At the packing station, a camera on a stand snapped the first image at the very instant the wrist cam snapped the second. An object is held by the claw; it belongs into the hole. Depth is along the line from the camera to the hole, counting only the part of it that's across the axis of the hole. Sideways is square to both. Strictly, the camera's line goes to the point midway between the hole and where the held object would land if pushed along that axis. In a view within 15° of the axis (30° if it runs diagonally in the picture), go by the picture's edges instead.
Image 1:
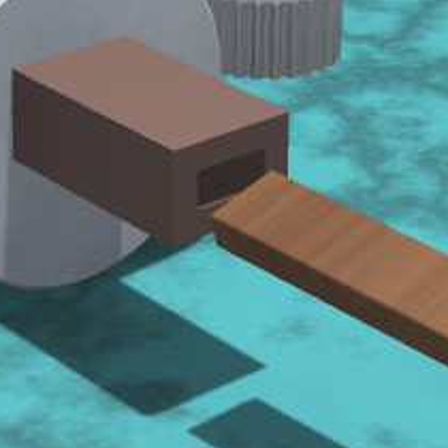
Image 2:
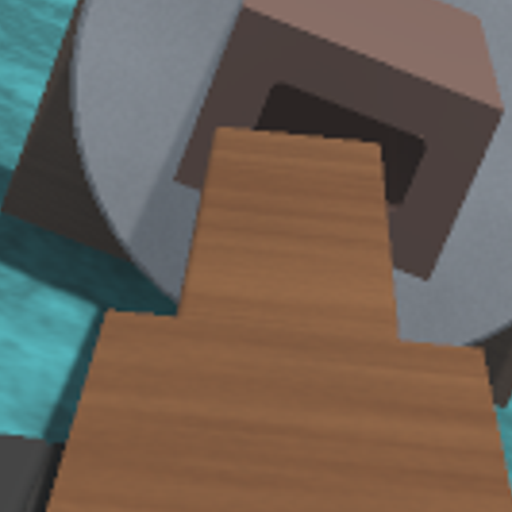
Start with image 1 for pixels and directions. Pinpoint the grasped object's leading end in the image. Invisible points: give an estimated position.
[245, 208]

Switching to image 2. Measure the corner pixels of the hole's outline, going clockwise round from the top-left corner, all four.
[274, 79], [429, 141], [398, 212], [245, 151]

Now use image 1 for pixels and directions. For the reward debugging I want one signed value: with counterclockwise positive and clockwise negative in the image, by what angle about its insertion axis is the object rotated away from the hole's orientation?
16°

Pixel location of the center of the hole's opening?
[231, 178]

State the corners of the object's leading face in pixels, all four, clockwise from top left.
[210, 215], [273, 168], [280, 201], [217, 248]

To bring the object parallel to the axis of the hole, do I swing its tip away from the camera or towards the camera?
away

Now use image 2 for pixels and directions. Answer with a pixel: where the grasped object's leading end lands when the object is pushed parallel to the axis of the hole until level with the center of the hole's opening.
[297, 151]

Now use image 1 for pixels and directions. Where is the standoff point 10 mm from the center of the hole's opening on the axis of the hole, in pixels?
[266, 196]

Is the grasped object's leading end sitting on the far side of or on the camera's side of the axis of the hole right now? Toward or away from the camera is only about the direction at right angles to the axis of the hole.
camera's side

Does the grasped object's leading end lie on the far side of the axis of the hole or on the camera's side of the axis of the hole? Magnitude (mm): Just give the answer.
1.7 mm to the camera's side

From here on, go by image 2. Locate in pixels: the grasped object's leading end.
[293, 172]

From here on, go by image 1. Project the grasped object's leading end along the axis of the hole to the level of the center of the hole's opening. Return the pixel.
[217, 193]

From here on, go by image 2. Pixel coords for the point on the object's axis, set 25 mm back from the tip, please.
[289, 255]

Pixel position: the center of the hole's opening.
[337, 146]

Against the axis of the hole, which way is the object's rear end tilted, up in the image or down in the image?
down

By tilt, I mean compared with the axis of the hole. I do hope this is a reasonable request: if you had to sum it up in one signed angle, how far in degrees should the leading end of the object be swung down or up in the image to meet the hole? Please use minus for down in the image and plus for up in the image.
-2°
